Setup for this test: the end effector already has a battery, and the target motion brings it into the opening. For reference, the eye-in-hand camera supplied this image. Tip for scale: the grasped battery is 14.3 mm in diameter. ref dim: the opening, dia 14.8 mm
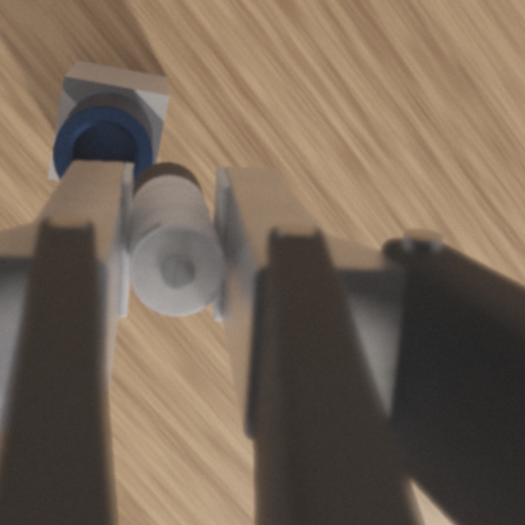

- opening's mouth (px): (102, 156)
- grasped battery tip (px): (166, 196)
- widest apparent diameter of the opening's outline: 63 px
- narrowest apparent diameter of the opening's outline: 61 px
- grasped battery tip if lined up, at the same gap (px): (94, 187)
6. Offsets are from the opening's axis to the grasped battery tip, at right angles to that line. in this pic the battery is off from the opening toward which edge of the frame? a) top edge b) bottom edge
b
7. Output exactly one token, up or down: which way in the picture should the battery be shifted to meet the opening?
up
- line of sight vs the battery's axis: 13°
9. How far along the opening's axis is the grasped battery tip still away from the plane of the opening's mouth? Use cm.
Can't tell exactly from nearly end-on: probably 2.3 to 4.5 cm. A side view would help.
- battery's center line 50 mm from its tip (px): (177, 271)
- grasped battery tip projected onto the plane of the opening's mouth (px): (164, 163)
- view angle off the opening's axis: 12°
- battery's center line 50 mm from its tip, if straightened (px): (171, 278)
